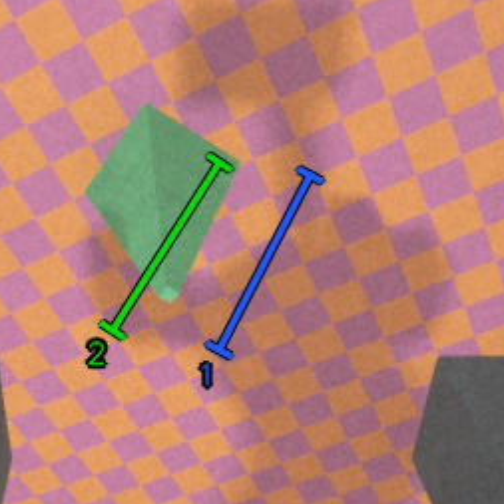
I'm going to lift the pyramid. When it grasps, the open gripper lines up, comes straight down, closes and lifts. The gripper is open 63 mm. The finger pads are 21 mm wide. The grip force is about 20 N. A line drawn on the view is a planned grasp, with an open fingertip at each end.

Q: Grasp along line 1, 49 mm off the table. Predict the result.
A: The fingers miss it, and close on air.
